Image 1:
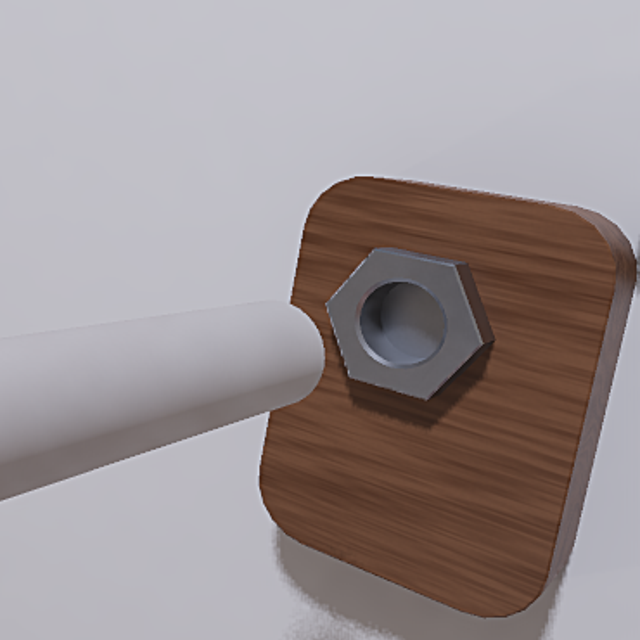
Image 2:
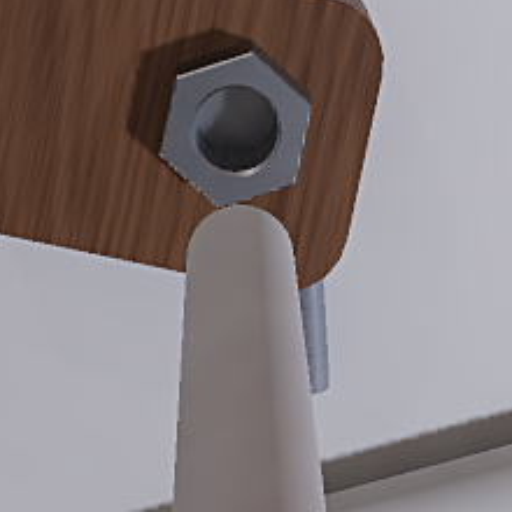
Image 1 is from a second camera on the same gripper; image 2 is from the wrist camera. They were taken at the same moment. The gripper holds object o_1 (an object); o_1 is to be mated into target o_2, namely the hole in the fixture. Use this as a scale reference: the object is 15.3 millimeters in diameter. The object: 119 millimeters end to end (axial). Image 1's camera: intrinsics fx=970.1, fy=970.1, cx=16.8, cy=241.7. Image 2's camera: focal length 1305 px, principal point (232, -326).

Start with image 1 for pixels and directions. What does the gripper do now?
It's lined up and straight, so push it straight in.

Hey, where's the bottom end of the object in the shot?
(273, 352)

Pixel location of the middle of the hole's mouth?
(399, 323)

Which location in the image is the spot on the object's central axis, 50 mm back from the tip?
(62, 402)

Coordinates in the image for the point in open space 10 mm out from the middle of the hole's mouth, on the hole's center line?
(379, 327)

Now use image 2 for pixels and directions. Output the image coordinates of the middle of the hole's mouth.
(235, 131)

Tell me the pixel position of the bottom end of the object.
(240, 258)

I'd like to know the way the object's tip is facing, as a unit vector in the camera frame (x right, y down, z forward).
[-0.01, 0.00, 1.00]

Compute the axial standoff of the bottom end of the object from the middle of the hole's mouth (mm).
52.1 mm

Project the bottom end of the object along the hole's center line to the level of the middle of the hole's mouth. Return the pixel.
(235, 131)

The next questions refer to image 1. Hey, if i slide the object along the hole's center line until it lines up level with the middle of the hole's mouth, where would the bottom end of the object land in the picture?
(399, 323)
